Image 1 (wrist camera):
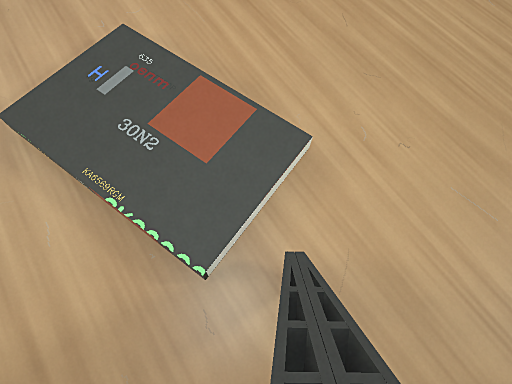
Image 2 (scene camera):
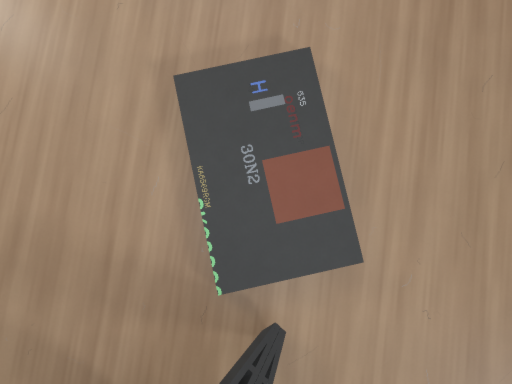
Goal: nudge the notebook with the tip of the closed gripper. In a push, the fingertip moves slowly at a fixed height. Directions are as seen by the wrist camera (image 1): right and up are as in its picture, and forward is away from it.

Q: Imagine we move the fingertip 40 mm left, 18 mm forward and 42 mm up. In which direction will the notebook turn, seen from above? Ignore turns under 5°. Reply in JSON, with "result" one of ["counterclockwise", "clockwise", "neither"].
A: {"result": "neither"}
